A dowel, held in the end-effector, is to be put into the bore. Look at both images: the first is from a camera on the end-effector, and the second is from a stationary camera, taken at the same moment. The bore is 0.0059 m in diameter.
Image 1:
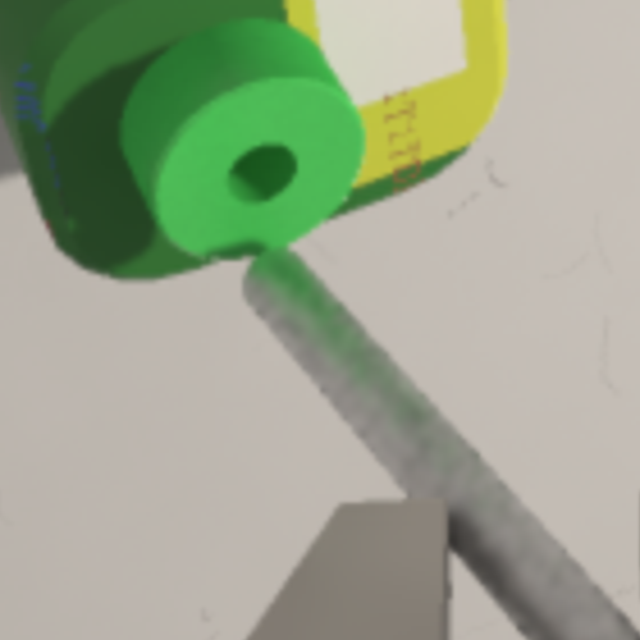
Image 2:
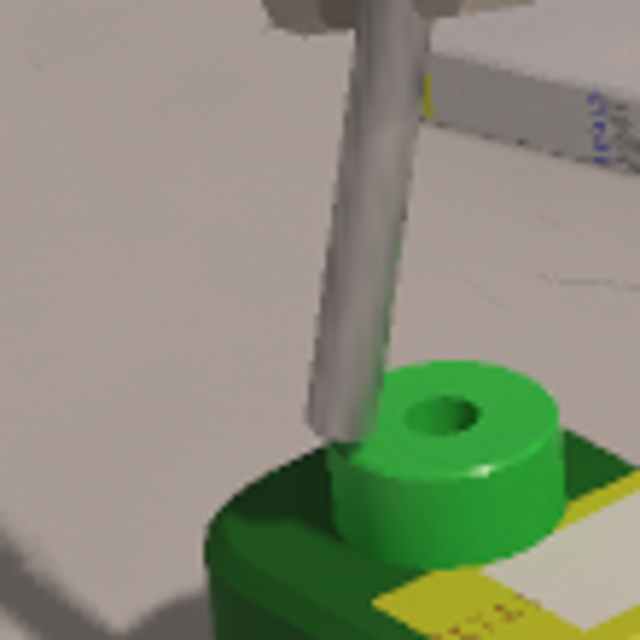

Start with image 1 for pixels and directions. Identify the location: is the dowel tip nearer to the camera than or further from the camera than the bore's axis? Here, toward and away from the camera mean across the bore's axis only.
Further
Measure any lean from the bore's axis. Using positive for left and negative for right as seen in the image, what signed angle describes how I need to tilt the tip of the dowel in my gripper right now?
-9°
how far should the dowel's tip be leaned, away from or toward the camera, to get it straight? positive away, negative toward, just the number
-8°
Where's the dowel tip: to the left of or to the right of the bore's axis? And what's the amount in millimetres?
Left, 3.1 mm
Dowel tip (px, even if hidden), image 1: (270, 275)
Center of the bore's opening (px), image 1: (262, 173)
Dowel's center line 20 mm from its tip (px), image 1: (386, 409)
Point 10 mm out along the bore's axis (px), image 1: (306, 255)
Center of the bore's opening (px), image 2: (442, 416)
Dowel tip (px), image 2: (340, 428)
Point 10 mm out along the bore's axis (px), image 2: (431, 303)
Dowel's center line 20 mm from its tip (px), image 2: (371, 198)
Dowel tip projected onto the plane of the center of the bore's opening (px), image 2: (343, 452)
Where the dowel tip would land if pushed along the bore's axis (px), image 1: (261, 258)
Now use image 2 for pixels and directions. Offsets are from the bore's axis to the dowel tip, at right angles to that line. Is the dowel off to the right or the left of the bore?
It's off to the left.
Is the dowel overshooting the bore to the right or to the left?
left
